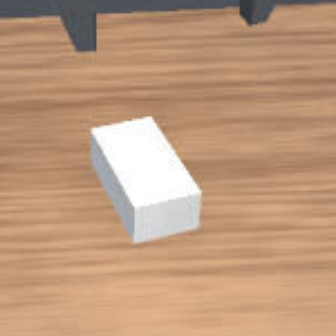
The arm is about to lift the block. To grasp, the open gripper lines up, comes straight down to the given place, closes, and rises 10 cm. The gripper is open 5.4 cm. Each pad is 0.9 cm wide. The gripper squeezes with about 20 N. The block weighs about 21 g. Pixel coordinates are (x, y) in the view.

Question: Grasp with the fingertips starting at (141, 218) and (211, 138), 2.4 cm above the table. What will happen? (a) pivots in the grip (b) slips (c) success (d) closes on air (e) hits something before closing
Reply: d
